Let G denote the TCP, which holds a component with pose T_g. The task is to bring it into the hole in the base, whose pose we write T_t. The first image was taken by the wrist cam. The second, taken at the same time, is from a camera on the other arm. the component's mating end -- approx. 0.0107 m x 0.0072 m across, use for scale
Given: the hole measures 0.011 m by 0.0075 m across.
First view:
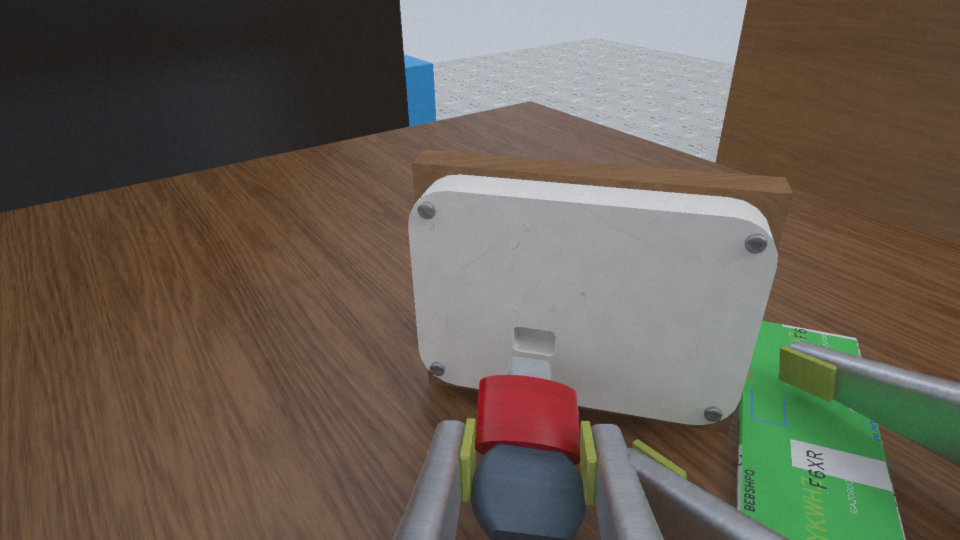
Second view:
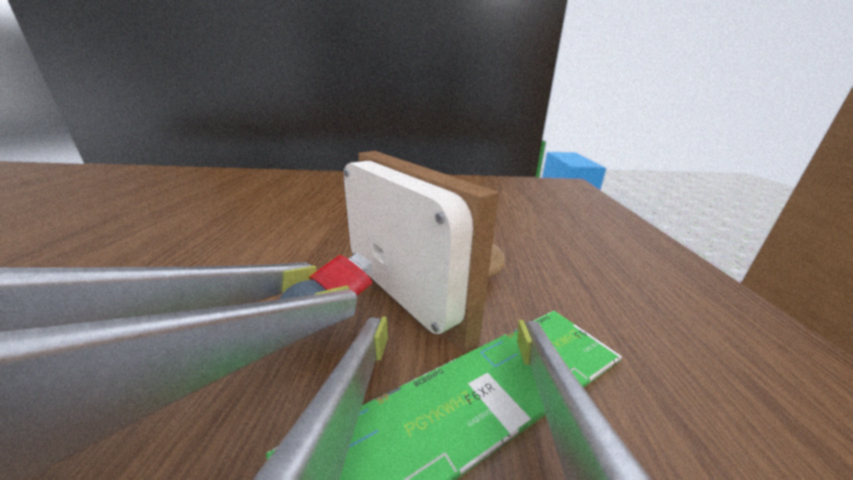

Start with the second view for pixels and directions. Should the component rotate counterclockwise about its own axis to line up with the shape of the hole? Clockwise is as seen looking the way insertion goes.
yes

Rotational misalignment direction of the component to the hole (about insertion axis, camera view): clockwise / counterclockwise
clockwise

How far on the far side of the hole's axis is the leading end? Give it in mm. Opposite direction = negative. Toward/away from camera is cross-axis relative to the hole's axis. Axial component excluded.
1

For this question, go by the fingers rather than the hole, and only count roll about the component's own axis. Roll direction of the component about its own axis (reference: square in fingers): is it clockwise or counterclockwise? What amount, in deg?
clockwise, 12.9°

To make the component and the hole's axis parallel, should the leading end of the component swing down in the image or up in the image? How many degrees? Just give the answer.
down, 17.7°

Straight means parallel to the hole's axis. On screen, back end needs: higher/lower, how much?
Higher, 17.7°

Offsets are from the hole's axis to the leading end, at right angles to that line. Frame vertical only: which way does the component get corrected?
Toward the top

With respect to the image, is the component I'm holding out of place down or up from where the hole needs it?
down

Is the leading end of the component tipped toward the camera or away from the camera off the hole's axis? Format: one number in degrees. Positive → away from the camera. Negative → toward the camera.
1.9

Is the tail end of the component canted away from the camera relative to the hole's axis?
no

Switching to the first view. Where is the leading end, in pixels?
(528, 366)

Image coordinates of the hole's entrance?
(534, 341)

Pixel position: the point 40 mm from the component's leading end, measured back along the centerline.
(528, 522)

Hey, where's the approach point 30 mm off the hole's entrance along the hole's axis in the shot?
(509, 421)

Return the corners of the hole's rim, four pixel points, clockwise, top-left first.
(513, 327), (555, 333), (554, 355), (513, 349)

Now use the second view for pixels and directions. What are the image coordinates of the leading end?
(365, 261)

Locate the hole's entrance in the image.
(378, 252)

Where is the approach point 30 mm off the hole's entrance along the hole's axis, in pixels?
(320, 271)

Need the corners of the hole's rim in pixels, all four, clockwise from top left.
(372, 242), (383, 250), (383, 263), (373, 254)

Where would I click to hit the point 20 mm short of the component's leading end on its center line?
(332, 285)

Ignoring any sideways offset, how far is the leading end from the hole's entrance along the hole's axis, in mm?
7 mm

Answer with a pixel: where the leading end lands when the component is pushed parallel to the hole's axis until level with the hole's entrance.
(378, 256)

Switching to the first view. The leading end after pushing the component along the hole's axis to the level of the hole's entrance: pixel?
(533, 348)

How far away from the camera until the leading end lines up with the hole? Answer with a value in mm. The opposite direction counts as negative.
-2
